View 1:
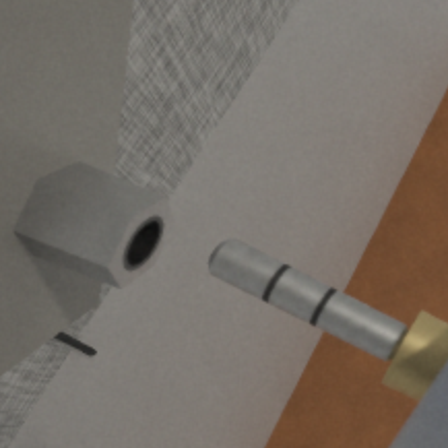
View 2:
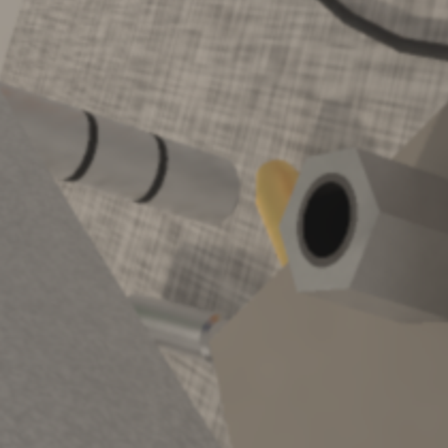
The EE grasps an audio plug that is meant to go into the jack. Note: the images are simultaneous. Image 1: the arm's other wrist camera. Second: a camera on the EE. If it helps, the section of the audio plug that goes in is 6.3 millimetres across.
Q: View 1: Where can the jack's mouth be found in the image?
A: [143, 243]

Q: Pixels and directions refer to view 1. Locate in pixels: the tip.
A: [217, 253]

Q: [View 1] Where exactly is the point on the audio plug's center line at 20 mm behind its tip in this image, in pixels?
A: [342, 316]

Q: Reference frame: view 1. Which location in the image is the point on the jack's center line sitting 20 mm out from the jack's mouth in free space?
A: [279, 297]

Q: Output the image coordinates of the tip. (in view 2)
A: [225, 194]

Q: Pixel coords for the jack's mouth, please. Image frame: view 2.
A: [326, 219]

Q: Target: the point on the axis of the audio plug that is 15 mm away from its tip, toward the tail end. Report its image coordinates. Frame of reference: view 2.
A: [92, 151]

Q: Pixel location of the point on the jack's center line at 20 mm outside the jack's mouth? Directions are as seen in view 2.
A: [143, 160]

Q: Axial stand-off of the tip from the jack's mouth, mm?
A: 10 mm

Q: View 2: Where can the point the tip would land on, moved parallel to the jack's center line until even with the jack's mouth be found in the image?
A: [308, 221]

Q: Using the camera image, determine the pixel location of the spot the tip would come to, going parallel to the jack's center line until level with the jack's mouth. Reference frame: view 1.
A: [152, 226]

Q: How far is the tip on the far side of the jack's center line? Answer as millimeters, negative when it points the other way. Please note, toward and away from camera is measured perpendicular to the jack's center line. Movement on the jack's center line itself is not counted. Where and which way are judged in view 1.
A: 0

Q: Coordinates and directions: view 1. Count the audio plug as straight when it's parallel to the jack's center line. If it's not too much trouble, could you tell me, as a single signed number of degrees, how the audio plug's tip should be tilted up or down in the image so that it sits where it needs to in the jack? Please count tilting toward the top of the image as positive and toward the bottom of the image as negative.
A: -5°

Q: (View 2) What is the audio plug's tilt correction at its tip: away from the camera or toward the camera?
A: The tip needs 5° toward the camera.

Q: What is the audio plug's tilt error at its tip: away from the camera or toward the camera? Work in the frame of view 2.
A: The tip is off by 5° away from the camera.
